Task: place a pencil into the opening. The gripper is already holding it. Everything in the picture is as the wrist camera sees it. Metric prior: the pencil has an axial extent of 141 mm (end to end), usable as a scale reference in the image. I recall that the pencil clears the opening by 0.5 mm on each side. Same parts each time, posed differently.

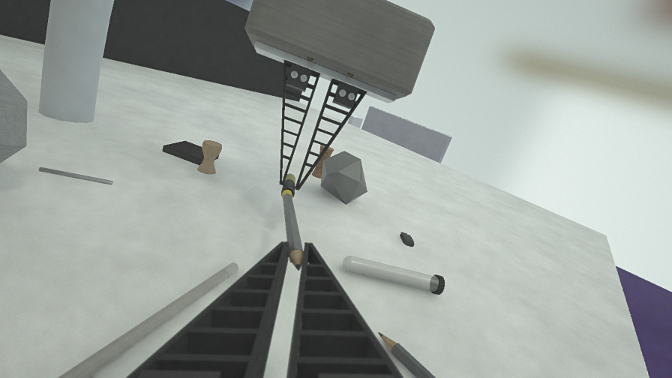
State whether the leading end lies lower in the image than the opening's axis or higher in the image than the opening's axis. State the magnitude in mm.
higher, 2.3 mm

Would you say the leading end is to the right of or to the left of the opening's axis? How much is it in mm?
left, 0.3 mm

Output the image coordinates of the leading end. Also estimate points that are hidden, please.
(287, 194)

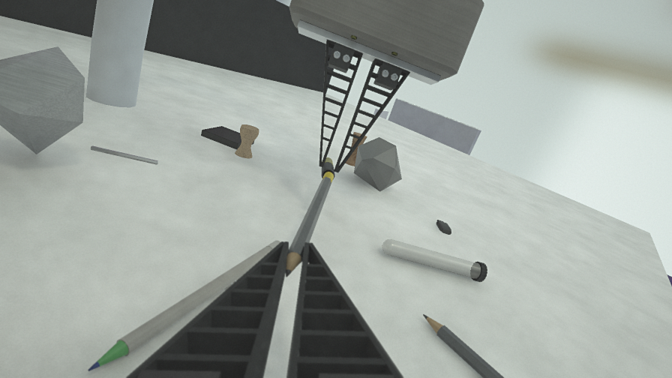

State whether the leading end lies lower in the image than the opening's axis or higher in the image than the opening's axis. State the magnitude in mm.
higher, 1.8 mm

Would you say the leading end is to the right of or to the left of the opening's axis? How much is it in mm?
right, 0.5 mm

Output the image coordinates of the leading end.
(329, 176)

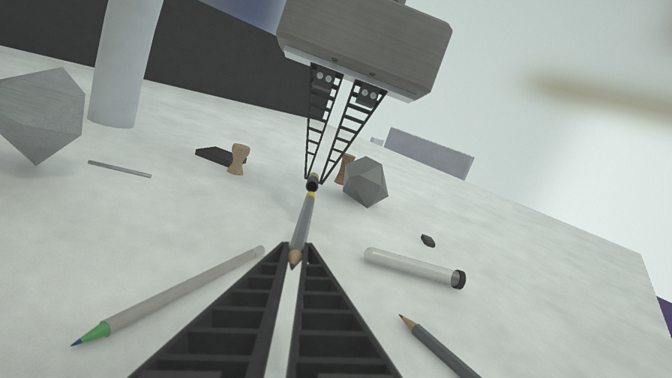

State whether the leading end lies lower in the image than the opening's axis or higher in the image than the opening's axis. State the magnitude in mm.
lower, 4.1 mm

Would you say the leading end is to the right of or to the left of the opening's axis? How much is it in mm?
left, 0.3 mm

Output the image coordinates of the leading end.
(310, 195)
